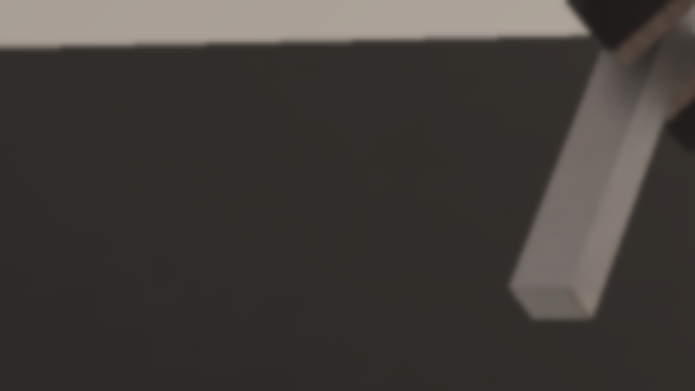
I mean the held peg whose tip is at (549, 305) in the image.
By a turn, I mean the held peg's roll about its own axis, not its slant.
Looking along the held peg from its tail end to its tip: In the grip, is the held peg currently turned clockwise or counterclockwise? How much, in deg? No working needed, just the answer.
Counterclockwise, 10°

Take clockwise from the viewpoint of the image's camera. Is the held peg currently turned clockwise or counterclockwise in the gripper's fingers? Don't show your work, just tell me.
Clockwise
